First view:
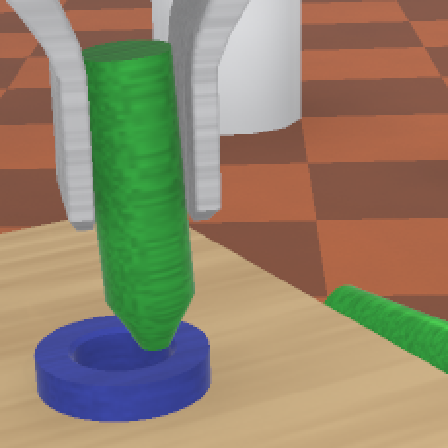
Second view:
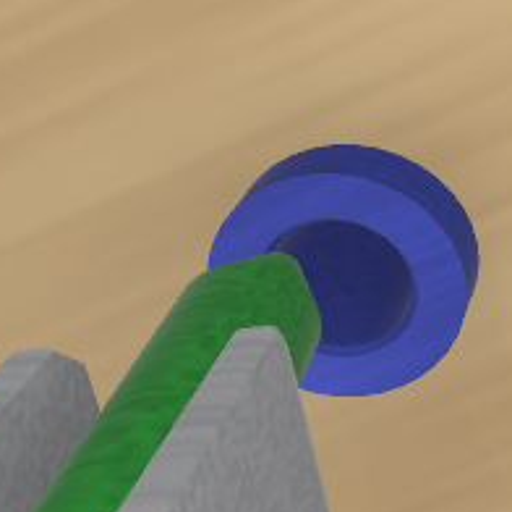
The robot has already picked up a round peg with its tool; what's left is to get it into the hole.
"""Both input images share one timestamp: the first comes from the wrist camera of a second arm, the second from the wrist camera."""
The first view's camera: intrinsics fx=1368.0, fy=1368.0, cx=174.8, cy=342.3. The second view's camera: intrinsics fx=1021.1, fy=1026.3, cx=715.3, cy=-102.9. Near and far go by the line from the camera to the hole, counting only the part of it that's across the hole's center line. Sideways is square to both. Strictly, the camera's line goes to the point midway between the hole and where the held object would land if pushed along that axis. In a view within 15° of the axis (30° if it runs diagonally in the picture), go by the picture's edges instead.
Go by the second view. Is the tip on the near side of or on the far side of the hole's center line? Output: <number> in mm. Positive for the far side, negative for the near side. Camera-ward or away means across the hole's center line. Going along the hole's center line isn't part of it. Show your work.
The second view: tip at (278, 271), hole at (337, 289)
The first view: tip at (155, 344), hole at (122, 348)
Let g be the gap along the axis, d the offset away from the second view's camera, and s the offset to the right in the second view
s ≈ -5.1 mm
In the second view it looks 0.7 mm out along the axis: 0.64 g + 0.76 d + 0.03 s = 0.7
In the first view it looks 0.3 mm out along the axis: 0.92 g + 0.34 d + 0.22 s = 0.3
Solving: g = 1.6 mm, d = -0.3 mm
Answer: -0.3
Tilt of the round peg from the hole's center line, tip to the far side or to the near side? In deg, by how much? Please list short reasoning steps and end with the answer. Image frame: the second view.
If it were straight, the round peg would be seen about 41° from end-on
It's seen about 39° from end-on
Its rear end leans 41 - 39 = 2° to the near side, so its tip points to the far side
Answer: 2° to the far side
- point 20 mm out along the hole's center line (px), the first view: (113, 197)
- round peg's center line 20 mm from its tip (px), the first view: (138, 191)
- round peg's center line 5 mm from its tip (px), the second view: (256, 310)
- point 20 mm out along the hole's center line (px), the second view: (235, 476)
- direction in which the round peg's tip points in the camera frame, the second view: [-0.07, -0.26, 0.96]
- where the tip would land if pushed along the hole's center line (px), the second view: (285, 260)
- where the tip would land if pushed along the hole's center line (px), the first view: (156, 355)
